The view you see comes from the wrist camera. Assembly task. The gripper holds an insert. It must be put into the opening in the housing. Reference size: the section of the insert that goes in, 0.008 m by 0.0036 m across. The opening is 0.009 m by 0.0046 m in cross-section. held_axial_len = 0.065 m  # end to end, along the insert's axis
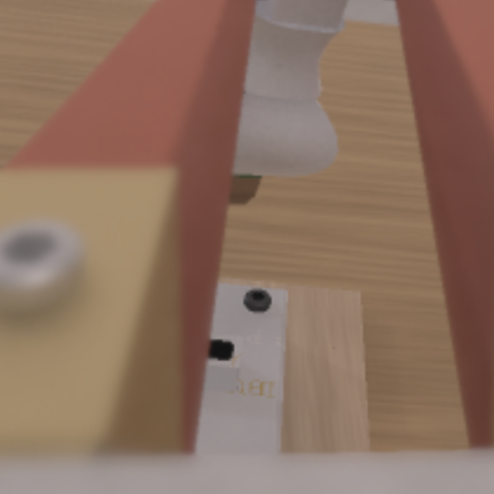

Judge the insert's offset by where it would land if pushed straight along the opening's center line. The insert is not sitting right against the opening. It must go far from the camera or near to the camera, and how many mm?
Far from the camera, by 2.0 mm.
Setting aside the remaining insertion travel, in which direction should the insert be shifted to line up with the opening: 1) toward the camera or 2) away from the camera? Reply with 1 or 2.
2
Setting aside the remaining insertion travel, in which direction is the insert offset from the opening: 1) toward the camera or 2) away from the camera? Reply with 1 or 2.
1
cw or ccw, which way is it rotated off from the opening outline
ccw
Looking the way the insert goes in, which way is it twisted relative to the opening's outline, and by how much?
Counterclockwise, 22.2°
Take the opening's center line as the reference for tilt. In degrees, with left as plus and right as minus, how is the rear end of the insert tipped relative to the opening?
-10.6°
